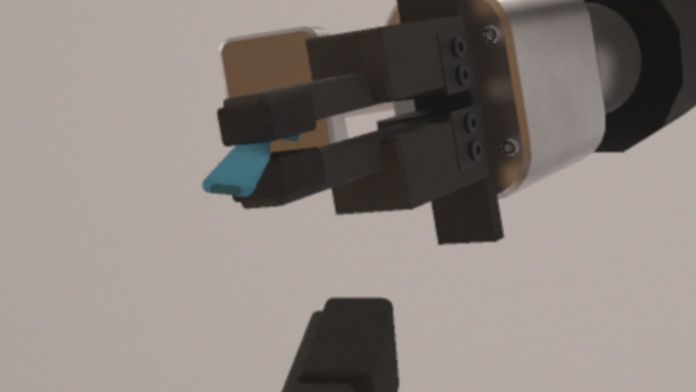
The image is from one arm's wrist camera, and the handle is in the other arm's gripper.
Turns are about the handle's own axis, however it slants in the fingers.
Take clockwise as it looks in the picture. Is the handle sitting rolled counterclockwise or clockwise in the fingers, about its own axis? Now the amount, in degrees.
17° clockwise
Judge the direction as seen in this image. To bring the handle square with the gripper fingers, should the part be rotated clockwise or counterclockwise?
counterclockwise
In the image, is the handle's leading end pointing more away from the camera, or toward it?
toward
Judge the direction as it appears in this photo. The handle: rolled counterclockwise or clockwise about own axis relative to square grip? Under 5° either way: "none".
clockwise
